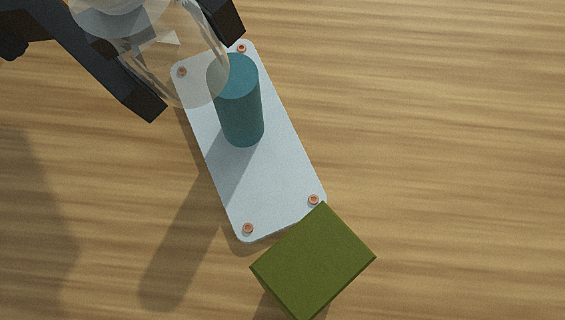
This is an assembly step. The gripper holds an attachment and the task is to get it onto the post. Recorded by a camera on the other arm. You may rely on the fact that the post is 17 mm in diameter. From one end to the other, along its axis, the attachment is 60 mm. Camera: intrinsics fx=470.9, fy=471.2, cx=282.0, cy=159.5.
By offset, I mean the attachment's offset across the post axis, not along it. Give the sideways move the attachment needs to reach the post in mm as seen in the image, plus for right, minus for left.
+11 mm
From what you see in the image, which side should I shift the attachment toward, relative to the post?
The right
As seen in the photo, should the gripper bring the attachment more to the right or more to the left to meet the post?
It should bring it more to the right.
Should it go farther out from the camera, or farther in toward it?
Farther out from the camera, 6 mm.
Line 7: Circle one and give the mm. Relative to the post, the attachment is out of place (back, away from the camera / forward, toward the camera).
Forward, toward the camera, 6 mm
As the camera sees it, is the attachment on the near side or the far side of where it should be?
the near side
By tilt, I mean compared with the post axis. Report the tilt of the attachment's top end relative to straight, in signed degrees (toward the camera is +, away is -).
+3°
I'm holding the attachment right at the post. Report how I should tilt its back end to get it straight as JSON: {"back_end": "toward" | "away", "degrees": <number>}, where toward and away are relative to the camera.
{"back_end": "away", "degrees": 3}
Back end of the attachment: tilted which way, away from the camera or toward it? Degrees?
Toward the camera, 3°
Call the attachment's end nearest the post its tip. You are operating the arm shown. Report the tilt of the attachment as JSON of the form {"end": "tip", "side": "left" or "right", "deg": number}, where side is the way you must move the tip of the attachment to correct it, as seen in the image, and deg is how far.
{"end": "tip", "side": "left", "deg": 10}
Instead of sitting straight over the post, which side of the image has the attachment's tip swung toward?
Right
